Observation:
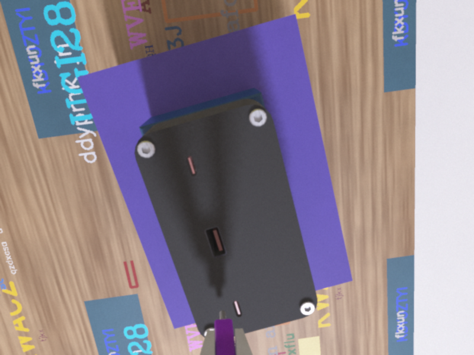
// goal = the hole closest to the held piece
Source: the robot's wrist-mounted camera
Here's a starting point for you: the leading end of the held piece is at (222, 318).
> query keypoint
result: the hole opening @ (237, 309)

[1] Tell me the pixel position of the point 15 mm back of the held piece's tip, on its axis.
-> (224, 343)
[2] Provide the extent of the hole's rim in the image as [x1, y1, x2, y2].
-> [232, 300, 242, 317]
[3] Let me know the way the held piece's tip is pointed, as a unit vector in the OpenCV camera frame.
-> [-0.08, -0.30, 0.95]
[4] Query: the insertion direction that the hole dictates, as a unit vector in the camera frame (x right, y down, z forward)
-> [-0.05, -0.28, 0.96]
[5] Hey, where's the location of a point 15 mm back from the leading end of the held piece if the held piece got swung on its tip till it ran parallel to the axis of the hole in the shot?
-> (223, 343)
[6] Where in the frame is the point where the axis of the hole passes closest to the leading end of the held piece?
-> (238, 321)
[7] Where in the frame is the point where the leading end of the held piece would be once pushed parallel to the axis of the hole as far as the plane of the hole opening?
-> (222, 305)
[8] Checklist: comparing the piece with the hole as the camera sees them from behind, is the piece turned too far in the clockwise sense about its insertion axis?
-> Yes
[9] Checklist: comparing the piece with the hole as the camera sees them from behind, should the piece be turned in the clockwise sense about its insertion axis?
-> No
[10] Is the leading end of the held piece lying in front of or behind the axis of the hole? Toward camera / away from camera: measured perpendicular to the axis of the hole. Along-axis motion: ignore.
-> In front
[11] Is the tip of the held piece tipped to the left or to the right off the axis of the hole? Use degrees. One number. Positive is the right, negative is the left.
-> -2
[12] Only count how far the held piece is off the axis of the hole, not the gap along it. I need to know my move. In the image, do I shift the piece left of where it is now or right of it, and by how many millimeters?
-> Right of it, 6.5 mm
